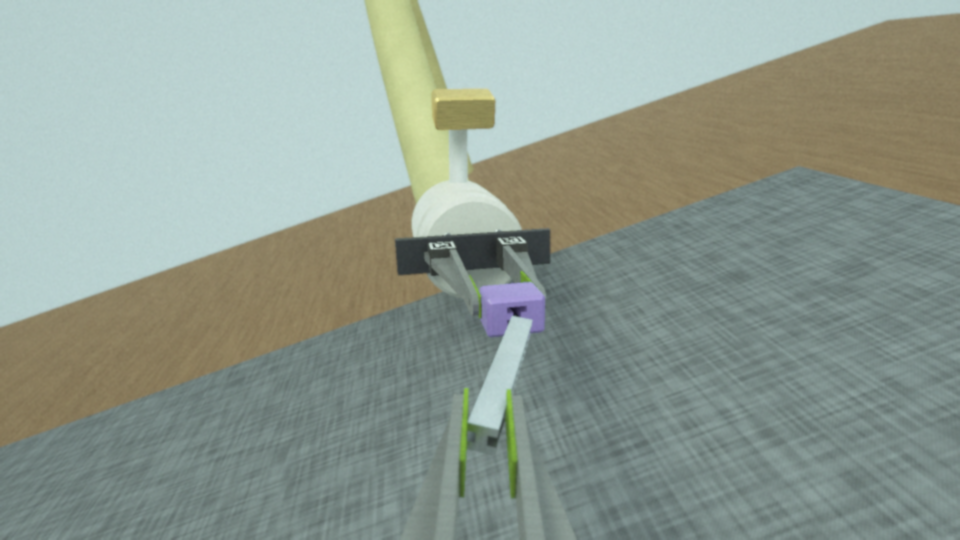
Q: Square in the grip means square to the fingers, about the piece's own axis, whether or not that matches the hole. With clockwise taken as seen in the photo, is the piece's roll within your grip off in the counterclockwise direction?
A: No
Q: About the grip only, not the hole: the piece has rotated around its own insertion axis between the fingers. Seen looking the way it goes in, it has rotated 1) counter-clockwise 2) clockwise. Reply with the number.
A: 2
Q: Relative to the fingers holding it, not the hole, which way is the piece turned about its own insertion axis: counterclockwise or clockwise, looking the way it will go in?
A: Clockwise
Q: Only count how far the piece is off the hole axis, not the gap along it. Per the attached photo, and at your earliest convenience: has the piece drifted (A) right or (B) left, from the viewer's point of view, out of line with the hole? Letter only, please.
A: B
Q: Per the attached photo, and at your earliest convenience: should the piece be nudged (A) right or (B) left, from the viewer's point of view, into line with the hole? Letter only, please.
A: A
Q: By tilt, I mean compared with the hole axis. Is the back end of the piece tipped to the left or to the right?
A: left
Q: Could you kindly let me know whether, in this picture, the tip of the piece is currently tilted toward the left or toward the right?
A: The tip is tilted toward the right.
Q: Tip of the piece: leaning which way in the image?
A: Right
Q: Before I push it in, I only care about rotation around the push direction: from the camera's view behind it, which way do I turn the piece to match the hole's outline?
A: Counterclockwise
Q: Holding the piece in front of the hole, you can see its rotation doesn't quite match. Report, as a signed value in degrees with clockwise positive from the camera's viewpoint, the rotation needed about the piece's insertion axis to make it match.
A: -8 degrees
